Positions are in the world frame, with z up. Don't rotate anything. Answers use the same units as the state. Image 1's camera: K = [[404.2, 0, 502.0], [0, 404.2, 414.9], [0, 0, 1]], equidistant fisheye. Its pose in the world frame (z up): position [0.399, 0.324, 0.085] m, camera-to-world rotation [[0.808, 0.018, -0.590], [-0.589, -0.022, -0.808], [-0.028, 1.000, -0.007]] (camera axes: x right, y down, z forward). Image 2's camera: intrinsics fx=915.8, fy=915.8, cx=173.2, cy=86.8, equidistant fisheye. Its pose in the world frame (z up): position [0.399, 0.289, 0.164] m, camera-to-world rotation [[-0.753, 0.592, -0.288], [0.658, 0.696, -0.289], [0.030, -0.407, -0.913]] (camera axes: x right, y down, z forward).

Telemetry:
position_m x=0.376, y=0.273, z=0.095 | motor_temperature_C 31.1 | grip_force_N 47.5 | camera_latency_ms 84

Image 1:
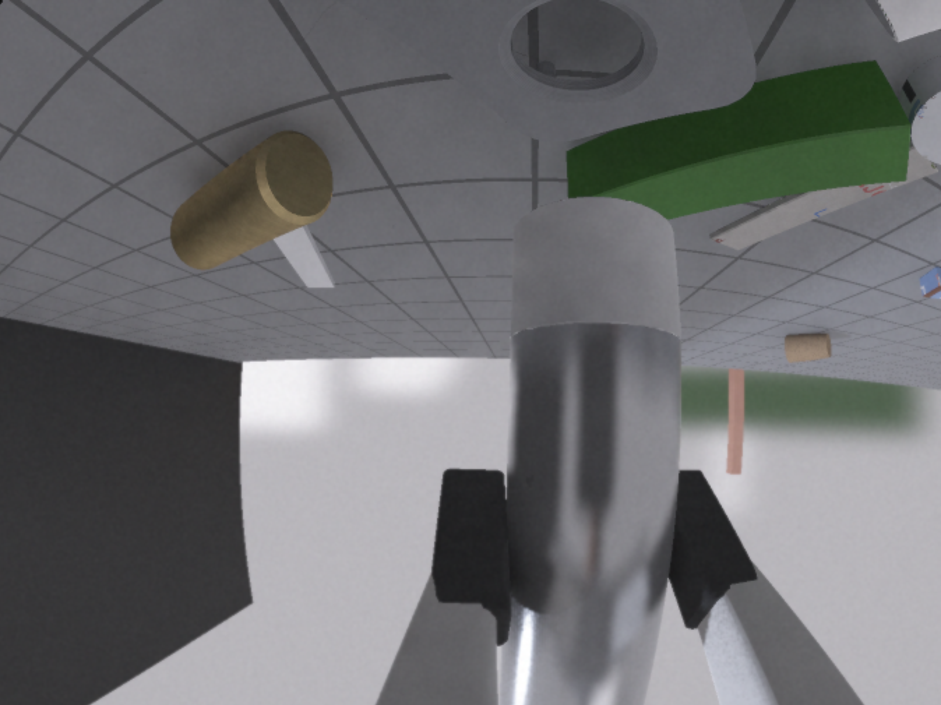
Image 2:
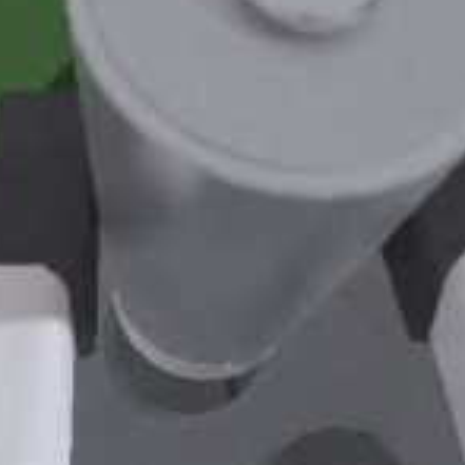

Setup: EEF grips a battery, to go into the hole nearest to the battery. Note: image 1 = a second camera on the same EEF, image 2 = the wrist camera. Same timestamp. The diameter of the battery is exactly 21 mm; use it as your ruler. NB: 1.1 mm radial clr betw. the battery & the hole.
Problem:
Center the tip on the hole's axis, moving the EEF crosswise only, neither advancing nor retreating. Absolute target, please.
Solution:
x=0.376, y=0.273, z=0.095
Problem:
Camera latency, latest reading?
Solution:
84 ms
